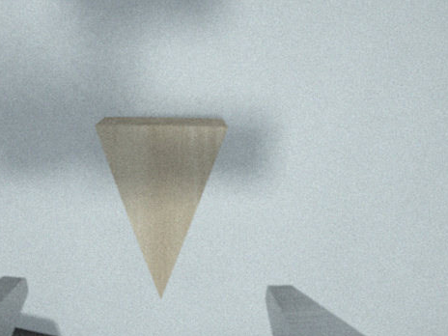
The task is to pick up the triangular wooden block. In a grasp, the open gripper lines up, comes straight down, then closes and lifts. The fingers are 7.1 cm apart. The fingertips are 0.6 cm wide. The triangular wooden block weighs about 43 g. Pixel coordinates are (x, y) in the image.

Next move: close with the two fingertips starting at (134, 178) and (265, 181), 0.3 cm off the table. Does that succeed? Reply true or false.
false
